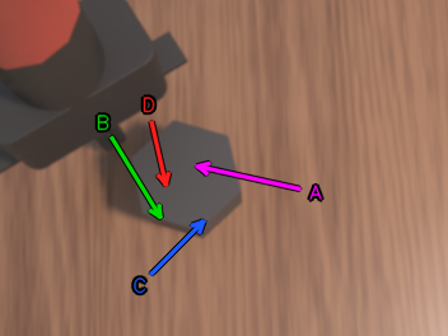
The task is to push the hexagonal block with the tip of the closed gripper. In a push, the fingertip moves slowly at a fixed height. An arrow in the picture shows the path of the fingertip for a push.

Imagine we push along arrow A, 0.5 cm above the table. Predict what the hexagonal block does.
It slides, and turns counterclockwise by about 20° (seen from above).
